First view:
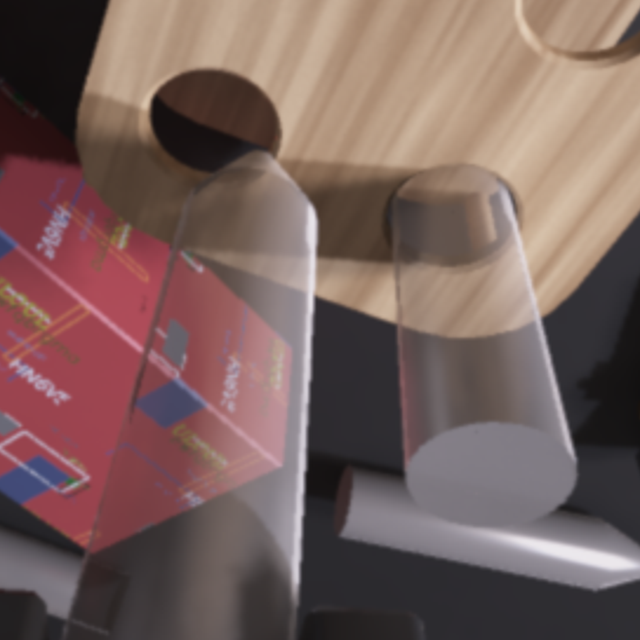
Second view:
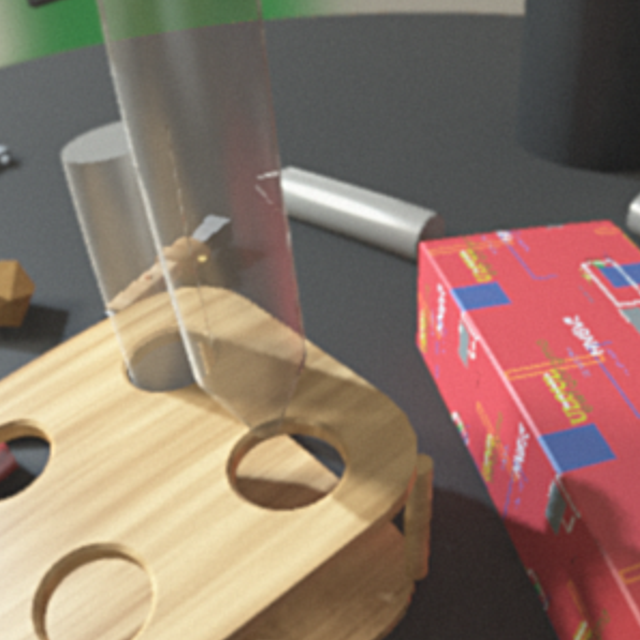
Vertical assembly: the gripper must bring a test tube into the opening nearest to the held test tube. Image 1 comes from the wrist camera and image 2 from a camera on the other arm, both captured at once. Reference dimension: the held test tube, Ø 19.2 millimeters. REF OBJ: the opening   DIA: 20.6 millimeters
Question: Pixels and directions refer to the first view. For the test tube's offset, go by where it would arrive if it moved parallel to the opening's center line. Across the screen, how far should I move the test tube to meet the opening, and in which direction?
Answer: 8.5 mm to the left
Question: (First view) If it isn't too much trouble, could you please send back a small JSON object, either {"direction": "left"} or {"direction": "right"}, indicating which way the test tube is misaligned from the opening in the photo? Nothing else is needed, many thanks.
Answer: {"direction": "right"}
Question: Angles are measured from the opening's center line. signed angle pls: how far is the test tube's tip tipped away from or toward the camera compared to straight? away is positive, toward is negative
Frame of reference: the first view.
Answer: +2°
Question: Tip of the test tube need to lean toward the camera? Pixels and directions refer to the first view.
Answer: Yes
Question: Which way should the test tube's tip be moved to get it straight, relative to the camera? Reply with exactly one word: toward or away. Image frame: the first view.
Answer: toward
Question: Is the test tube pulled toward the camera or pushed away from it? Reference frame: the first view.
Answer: pushed
